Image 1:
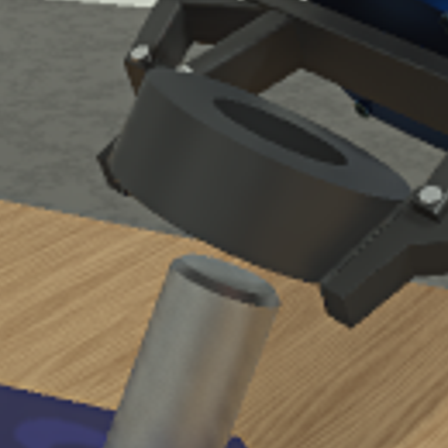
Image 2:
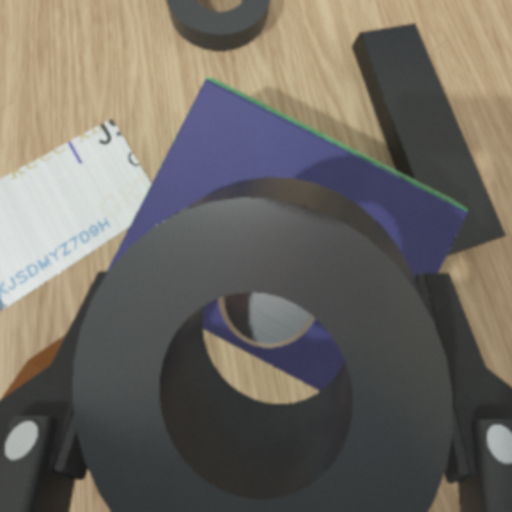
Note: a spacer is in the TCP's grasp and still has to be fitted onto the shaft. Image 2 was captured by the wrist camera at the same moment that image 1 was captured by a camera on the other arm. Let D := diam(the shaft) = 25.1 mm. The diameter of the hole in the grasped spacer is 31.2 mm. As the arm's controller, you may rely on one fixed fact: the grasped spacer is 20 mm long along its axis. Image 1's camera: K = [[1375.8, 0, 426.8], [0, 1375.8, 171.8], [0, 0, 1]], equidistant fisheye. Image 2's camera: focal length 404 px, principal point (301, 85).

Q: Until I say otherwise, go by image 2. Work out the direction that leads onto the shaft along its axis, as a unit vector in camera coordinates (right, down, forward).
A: [0.01, 0.05, 1.00]
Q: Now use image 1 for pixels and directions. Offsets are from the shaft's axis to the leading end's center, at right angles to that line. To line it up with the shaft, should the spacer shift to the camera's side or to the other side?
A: the camera's side
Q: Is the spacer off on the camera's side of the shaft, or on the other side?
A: the other side
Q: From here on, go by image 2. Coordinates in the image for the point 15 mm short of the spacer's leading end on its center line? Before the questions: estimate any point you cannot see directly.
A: (260, 371)
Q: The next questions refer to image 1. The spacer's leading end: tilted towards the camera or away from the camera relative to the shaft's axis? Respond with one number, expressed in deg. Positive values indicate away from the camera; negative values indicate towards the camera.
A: +4
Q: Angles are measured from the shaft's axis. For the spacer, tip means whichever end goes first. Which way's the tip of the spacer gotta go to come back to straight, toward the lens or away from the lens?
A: Toward
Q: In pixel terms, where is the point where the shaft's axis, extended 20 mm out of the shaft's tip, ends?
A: (262, 187)
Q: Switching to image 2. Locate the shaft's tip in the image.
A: (268, 298)
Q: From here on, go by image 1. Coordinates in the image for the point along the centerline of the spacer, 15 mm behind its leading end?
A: (269, 154)
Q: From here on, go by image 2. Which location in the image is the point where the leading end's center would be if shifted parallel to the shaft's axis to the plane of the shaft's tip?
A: (278, 297)
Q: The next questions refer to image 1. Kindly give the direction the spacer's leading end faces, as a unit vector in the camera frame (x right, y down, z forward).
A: [-0.43, 0.89, 0.16]
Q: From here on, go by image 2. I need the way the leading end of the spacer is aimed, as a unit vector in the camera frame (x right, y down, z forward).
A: [0.10, 0.06, 0.99]
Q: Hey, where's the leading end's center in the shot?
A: (275, 325)
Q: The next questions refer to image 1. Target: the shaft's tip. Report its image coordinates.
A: (229, 274)
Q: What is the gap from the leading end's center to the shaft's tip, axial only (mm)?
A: 12
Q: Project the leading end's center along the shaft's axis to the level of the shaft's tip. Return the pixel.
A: (221, 269)
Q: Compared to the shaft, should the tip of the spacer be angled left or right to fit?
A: Right.
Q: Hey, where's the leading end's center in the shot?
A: (240, 217)
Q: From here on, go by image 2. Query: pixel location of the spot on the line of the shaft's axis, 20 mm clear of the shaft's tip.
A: (258, 348)
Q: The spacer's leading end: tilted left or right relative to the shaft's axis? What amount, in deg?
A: 5° right
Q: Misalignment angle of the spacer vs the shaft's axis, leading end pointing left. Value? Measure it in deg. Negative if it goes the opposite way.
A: -5
